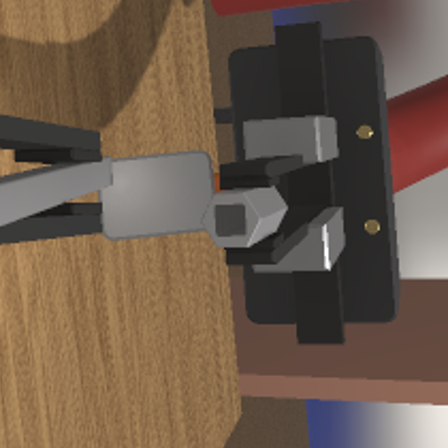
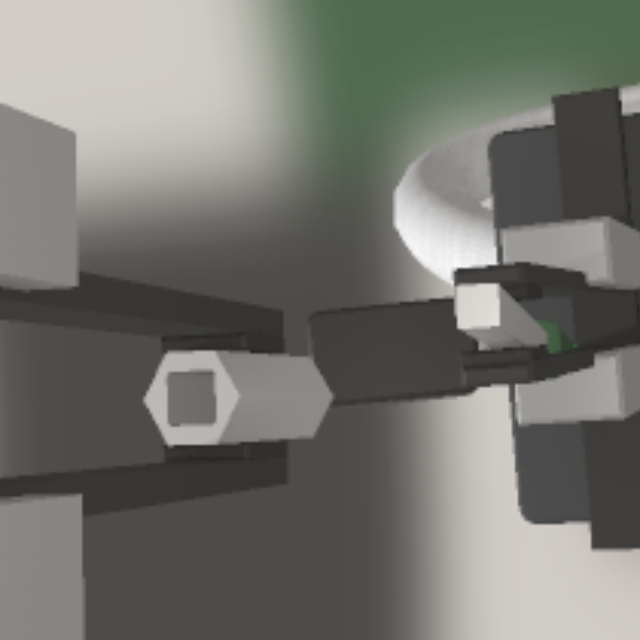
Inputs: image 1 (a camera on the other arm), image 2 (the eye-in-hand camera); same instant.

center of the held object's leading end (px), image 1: (230, 220)
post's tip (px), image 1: (98, 171)
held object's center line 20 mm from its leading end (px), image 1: (251, 212)
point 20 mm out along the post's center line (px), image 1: (121, 164)
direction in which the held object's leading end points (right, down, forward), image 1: [-0.32, -0.01, -0.95]
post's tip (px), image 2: (477, 305)
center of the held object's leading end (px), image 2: (291, 397)
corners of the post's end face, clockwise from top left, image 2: (454, 286), (498, 282), (500, 326), (457, 329)
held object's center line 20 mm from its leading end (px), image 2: (231, 398)
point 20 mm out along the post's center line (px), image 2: (453, 287)
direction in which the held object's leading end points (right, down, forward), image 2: [0.34, 0.05, 0.94]
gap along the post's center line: 1.6 mm
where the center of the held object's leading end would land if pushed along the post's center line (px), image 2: (295, 398)
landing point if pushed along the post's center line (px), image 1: (229, 221)
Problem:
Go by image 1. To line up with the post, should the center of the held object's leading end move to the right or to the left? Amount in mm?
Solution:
left, 28.7 mm
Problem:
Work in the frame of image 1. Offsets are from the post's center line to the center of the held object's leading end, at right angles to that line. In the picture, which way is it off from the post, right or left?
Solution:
right
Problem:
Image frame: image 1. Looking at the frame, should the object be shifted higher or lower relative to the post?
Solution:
Higher
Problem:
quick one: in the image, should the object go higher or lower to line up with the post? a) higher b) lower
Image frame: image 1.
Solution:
a
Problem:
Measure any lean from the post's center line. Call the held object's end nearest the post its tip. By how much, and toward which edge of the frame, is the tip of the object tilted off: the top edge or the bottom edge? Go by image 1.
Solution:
2.0° toward the top edge
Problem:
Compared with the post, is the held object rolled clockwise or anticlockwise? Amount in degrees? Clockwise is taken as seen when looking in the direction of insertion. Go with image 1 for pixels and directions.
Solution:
clockwise, 1.6°
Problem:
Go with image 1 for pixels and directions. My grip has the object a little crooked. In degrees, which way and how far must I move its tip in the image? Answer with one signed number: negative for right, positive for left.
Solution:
-6.7°
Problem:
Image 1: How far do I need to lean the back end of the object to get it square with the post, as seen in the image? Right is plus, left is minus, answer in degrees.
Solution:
-6.7°
